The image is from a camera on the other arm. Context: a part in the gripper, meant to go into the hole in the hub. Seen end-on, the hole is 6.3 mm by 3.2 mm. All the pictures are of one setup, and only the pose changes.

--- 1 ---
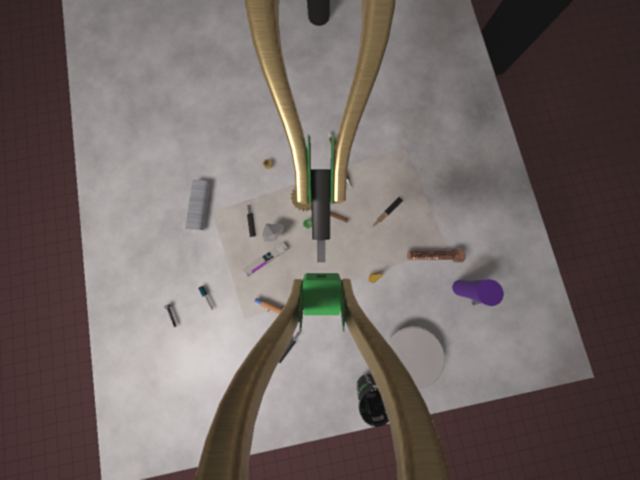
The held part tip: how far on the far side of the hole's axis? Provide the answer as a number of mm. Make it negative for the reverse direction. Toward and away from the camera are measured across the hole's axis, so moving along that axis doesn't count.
0.0

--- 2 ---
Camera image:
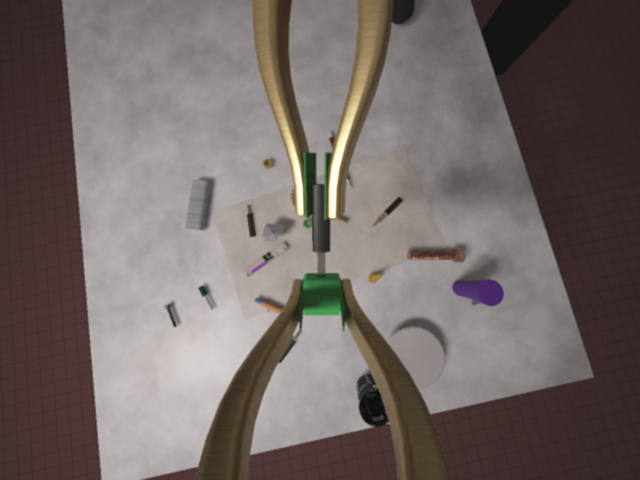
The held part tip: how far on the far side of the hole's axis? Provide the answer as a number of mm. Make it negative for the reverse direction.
0.0

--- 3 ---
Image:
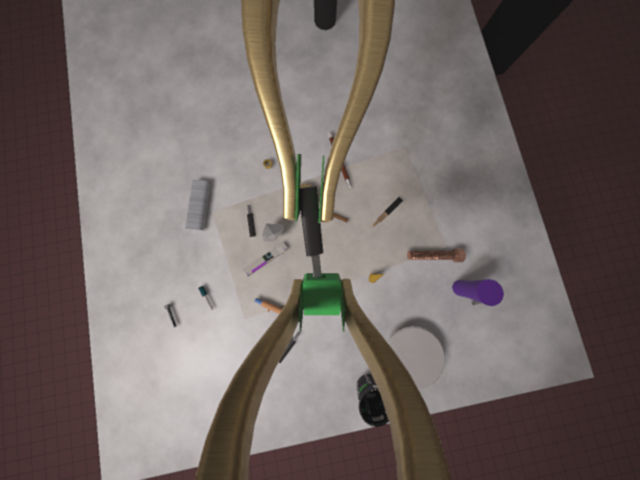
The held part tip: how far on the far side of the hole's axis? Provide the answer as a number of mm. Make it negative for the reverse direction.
-2.5

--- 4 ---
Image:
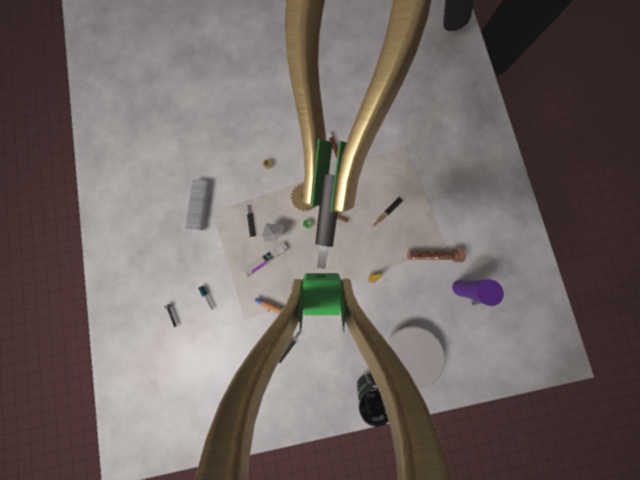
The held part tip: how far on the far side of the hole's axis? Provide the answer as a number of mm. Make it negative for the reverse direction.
-3.5

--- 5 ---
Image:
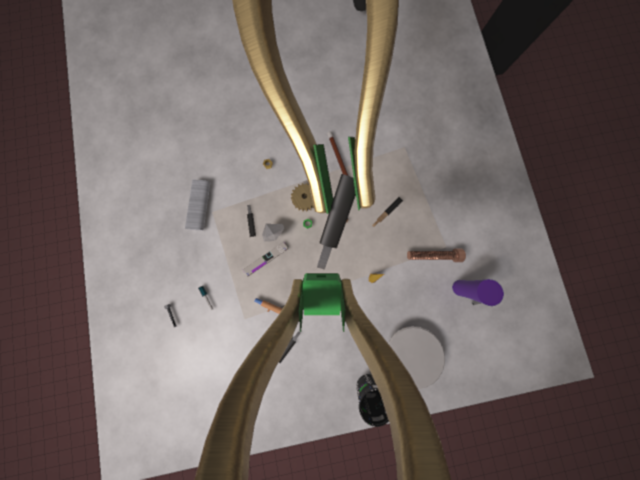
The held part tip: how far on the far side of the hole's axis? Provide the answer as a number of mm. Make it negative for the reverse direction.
-6.3

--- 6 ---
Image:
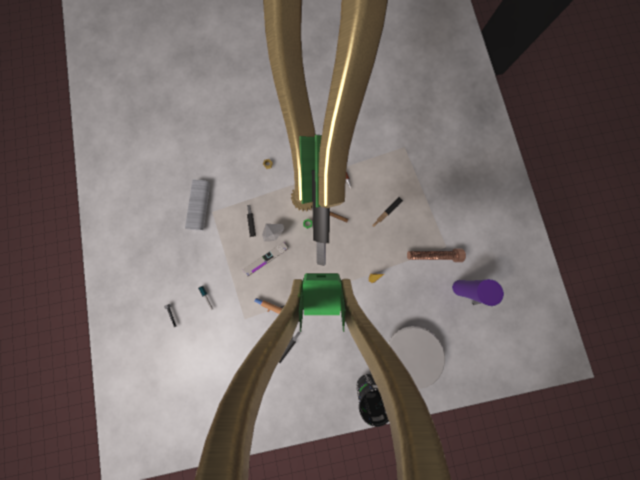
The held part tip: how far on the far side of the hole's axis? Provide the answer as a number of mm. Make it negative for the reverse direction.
-3.3

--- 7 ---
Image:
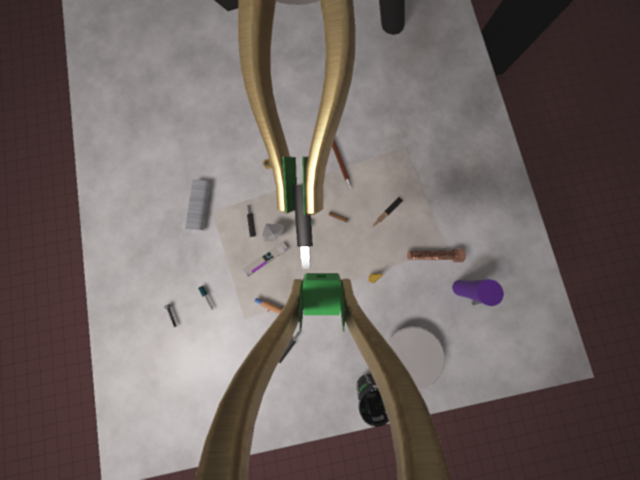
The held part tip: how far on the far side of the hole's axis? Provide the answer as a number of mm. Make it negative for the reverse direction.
+10.7

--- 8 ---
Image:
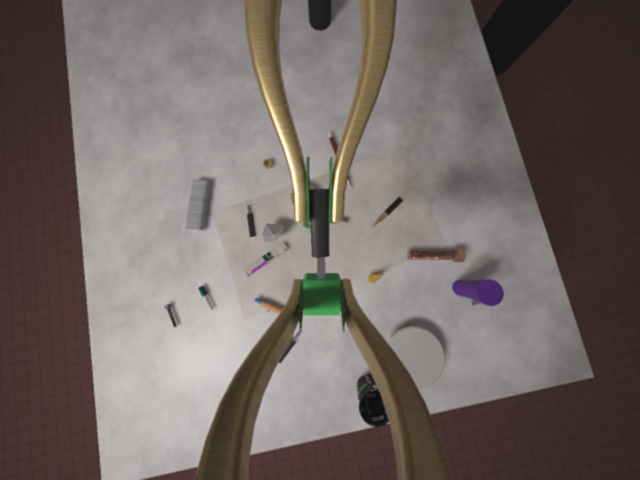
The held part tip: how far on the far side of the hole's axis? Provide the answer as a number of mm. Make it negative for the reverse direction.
-2.9
